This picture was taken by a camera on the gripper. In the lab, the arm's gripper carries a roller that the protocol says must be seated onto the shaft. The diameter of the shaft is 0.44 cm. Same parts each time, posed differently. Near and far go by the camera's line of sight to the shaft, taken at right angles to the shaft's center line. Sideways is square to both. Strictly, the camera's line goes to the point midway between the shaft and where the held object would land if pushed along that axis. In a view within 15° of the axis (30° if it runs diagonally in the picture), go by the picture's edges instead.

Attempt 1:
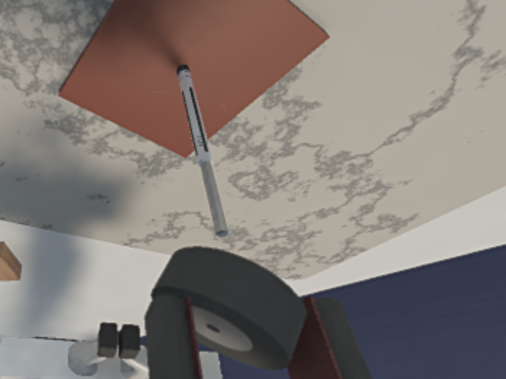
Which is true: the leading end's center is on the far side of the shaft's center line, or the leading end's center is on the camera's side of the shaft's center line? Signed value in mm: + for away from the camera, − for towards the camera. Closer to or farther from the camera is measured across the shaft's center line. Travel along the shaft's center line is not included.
0.7
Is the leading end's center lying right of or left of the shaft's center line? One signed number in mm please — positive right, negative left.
-0.8
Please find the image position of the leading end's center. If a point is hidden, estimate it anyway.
(232, 286)
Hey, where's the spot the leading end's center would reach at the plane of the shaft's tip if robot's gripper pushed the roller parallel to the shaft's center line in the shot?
(220, 236)

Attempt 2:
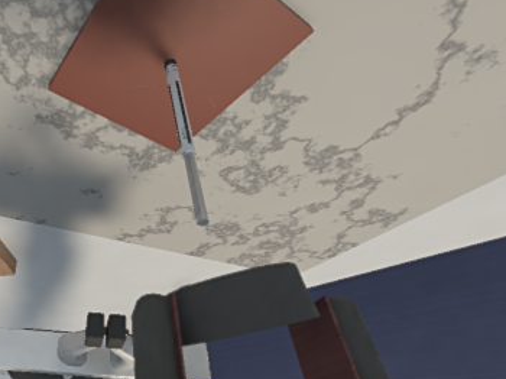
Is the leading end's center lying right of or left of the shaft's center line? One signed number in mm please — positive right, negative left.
2.8
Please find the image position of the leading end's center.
(224, 282)
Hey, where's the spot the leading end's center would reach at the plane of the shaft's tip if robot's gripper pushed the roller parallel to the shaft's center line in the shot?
(211, 224)

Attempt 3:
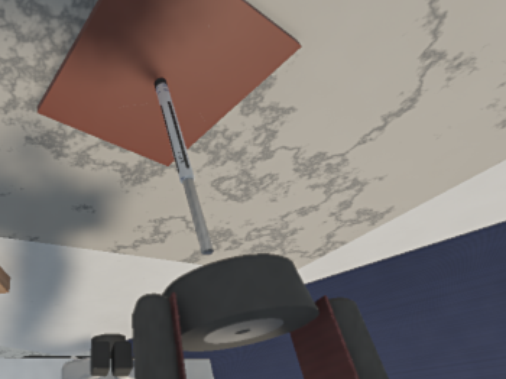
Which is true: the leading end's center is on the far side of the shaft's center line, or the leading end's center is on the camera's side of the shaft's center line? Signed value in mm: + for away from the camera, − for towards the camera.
-1.7
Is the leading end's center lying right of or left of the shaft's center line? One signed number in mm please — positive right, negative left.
2.4
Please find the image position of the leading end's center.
(224, 283)
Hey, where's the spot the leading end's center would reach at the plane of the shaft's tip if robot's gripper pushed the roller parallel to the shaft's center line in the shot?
(214, 250)

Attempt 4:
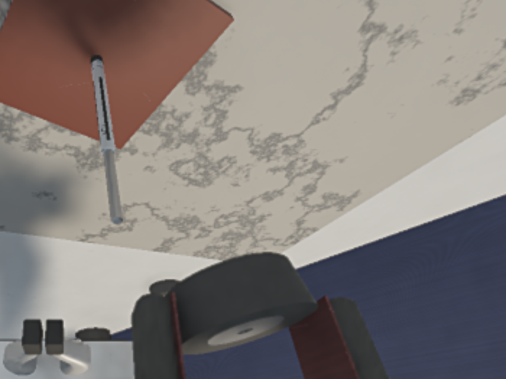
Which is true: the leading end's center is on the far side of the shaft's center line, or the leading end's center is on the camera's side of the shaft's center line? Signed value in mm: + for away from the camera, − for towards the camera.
14.7
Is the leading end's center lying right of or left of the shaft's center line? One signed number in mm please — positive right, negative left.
30.0
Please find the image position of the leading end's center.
(222, 284)
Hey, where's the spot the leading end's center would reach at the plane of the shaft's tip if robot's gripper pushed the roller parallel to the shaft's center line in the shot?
(205, 226)

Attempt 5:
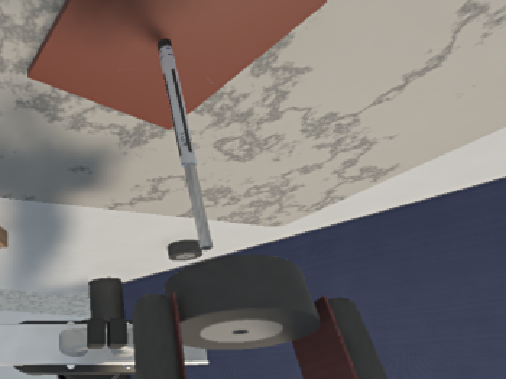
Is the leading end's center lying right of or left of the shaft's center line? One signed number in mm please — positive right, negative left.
4.6
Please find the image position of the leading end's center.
(228, 283)
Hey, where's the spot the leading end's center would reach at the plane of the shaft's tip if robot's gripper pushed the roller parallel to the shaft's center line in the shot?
(220, 248)

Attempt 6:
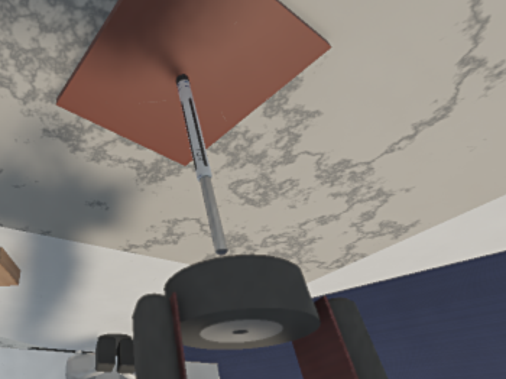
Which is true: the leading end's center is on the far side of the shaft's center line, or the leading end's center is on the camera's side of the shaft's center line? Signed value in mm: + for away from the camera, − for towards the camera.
0.0
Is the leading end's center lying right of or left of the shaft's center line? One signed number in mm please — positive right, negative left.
0.0
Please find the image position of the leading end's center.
(228, 283)
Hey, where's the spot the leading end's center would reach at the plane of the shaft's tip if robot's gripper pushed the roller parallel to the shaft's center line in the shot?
(222, 253)

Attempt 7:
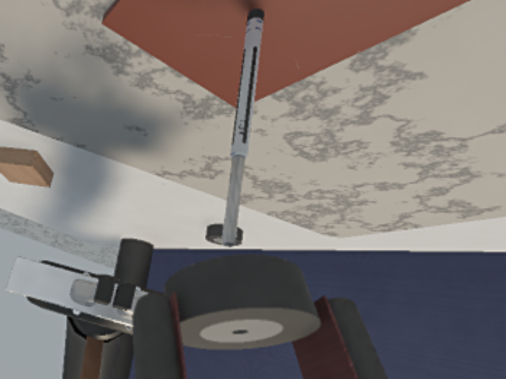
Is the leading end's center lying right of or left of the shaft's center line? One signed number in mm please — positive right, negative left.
1.7
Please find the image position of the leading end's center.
(228, 283)
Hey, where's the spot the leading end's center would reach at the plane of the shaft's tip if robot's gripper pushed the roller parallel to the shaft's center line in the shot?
(233, 247)

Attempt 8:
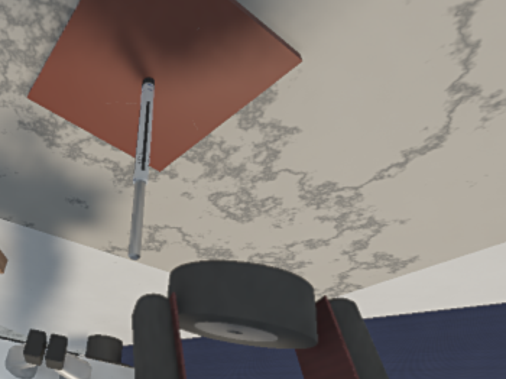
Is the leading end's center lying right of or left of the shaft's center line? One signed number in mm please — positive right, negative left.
32.9
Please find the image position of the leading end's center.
(236, 282)
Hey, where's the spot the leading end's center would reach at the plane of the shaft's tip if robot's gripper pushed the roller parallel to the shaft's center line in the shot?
(235, 271)
